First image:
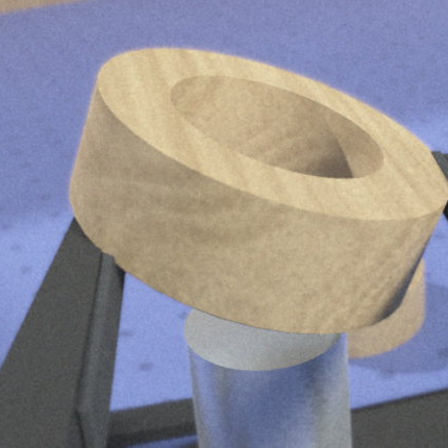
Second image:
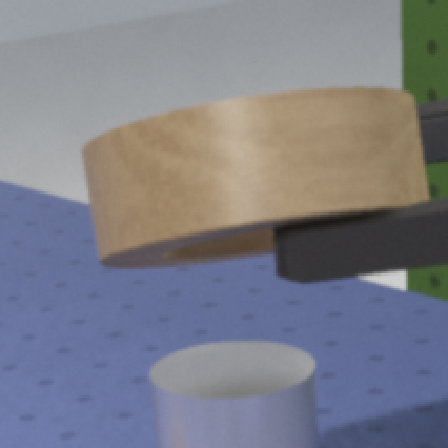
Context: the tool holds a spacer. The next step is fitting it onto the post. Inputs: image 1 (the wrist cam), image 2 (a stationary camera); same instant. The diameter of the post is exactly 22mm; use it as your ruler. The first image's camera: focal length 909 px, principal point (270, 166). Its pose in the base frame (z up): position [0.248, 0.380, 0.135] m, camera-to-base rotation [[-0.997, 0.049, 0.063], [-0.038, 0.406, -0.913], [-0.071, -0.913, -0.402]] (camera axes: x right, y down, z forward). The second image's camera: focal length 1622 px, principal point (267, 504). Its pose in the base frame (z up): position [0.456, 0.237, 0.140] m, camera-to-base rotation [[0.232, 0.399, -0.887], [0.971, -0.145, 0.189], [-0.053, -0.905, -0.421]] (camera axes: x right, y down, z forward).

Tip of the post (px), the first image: (264, 321)
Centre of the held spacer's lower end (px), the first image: (242, 227)
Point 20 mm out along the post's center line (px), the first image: (253, 187)
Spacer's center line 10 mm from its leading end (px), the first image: (267, 155)
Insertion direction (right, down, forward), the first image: [0.07, 0.91, 0.40]
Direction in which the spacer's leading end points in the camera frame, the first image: [-0.31, 0.87, 0.38]
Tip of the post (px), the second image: (232, 368)
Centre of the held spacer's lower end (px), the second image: (265, 240)
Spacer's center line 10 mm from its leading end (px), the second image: (253, 162)
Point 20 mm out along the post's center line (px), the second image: (222, 220)
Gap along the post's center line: 17.1 mm
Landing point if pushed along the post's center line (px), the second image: (272, 366)
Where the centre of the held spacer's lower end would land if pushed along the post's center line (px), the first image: (253, 343)

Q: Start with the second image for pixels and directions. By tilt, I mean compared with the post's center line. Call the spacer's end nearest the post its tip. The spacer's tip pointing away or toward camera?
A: toward

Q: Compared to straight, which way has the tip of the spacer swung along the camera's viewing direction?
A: Toward the camera

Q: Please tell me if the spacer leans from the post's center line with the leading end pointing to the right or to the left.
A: Right

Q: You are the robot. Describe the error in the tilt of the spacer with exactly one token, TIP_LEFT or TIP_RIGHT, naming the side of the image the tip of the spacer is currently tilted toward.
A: TIP_RIGHT

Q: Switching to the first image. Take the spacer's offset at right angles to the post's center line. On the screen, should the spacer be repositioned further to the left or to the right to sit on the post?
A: It should be repositioned further to the right.
